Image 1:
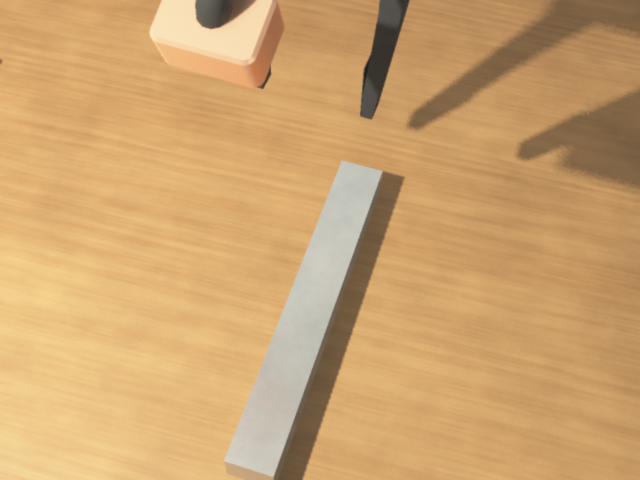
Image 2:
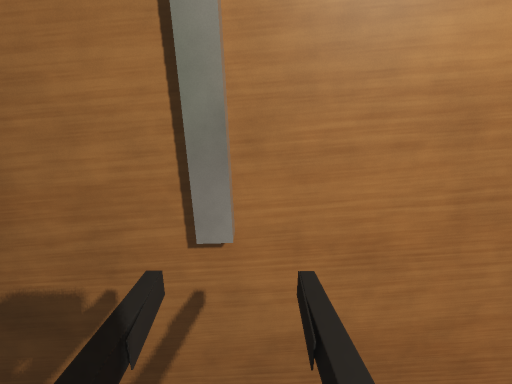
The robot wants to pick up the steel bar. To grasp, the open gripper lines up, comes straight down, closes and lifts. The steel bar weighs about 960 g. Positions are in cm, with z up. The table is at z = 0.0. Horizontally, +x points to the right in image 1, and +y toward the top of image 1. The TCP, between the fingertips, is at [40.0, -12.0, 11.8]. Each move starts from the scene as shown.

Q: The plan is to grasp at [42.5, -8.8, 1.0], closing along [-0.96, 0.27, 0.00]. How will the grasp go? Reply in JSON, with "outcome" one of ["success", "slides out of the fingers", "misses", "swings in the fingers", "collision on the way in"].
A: {"outcome": "swings in the fingers"}

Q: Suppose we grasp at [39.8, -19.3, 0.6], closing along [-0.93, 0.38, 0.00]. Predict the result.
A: It's held firmly, and lifts cleanly.

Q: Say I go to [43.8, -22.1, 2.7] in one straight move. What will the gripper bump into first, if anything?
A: Nothing

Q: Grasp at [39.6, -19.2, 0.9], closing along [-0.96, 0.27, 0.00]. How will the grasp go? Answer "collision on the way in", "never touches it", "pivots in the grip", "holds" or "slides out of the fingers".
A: holds

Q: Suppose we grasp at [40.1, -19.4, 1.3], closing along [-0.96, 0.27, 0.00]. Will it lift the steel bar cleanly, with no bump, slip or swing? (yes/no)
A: yes

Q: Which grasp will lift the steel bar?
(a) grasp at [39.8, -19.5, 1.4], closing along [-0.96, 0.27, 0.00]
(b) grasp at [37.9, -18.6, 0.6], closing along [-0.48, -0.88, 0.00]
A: (a)

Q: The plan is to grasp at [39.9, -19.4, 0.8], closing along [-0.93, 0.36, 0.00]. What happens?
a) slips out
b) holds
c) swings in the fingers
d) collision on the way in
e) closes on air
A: b

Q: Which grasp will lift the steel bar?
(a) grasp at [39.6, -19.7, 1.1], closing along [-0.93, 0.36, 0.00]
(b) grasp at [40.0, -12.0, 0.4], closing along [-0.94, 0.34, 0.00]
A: (a)

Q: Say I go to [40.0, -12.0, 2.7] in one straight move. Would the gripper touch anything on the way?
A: No.

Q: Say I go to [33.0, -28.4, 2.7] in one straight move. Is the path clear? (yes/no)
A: yes
